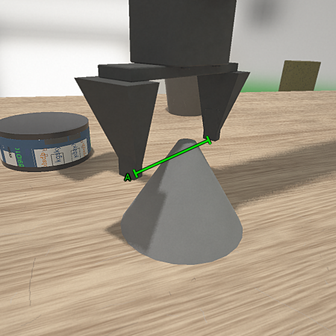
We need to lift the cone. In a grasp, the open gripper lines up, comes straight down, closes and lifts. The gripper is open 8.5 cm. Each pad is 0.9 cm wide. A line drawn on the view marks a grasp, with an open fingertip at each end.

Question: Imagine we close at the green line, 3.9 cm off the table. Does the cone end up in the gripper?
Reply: No.
